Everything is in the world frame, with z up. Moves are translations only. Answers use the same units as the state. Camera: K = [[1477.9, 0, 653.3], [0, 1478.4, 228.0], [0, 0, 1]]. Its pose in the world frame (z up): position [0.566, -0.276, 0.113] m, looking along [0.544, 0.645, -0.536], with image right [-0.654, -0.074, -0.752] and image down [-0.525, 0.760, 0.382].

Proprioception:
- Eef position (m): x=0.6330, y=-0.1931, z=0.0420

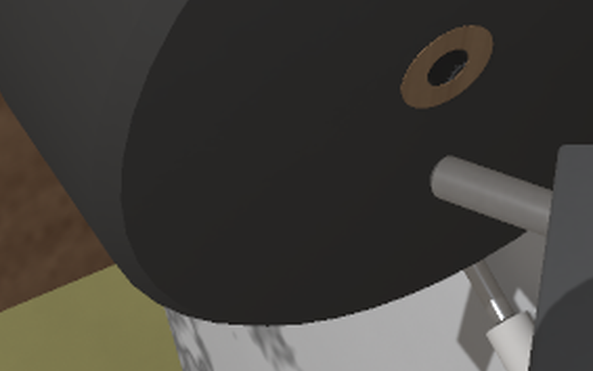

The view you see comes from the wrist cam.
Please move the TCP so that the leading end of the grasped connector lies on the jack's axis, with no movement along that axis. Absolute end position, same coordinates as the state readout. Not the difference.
x=0.6321, y=-0.1966, z=0.0361
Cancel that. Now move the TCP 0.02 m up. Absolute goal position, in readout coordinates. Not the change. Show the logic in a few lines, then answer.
Now at x=0.6330, y=-0.1931, z=0.0420
Move by x=0.0000, y=0.0000, z=0.0200
x: 0.6330 + 0.0000 = 0.6330
y: -0.1931 + 0.0000 = -0.1931
z: 0.0420 + 0.0200 = 0.0620
Answer: x=0.6330, y=-0.1931, z=0.0620
